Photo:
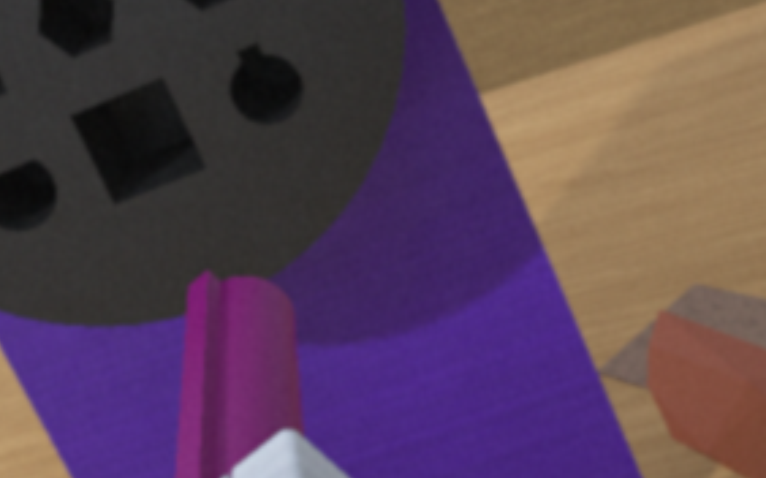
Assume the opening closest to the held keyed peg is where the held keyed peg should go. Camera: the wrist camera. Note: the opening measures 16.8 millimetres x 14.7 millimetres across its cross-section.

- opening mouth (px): (266, 89)
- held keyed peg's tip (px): (244, 320)
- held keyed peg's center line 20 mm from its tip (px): (245, 417)
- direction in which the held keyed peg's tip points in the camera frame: [0.00, -0.34, 0.94]
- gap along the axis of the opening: 82.0 mm
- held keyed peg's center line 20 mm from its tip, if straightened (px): (231, 404)
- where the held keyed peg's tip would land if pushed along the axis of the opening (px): (276, 114)

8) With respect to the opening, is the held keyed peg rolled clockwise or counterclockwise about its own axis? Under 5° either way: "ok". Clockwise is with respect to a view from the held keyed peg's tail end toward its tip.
counterclockwise

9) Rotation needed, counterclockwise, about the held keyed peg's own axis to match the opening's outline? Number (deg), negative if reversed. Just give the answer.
-19

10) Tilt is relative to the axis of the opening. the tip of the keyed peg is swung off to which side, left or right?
left

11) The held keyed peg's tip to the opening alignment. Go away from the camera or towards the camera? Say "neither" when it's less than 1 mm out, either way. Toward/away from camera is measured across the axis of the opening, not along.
towards

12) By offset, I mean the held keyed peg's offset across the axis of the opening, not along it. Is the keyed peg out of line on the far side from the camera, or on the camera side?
On the far side from the camera, 4.8 mm.

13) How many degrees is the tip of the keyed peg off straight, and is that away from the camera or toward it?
4°, toward the camera

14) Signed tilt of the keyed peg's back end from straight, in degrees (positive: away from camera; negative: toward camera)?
+4°
